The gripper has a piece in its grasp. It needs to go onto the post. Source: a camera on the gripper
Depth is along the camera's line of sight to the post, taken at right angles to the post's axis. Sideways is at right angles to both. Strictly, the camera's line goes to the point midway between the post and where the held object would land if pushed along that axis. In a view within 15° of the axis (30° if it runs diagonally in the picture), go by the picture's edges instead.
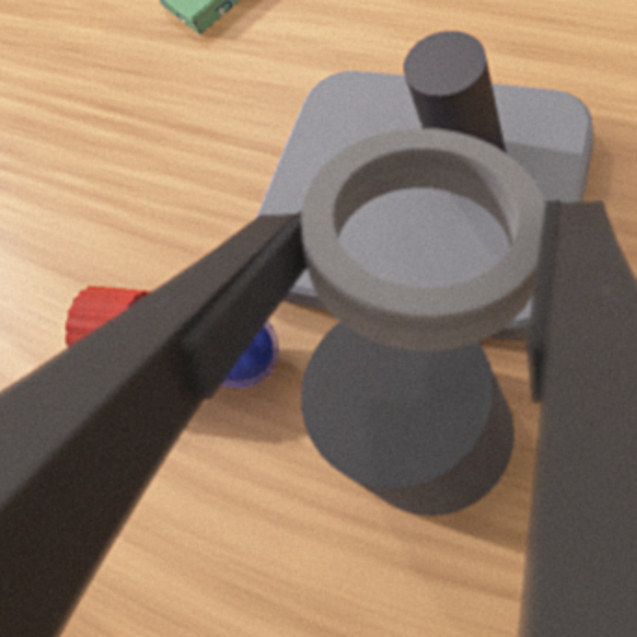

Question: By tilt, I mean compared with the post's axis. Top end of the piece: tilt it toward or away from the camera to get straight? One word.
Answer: toward
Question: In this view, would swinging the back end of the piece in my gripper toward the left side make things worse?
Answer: No
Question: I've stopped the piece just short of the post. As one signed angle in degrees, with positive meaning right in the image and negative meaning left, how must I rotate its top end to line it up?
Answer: -16°
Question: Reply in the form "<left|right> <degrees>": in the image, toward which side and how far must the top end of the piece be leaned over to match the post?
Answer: left 16
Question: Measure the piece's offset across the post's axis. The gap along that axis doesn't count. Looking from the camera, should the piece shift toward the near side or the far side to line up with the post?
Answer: Far side
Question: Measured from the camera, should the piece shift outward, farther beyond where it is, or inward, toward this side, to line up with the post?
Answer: Outward
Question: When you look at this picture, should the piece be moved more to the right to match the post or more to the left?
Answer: right
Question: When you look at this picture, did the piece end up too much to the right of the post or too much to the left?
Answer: left
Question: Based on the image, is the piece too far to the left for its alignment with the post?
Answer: Yes
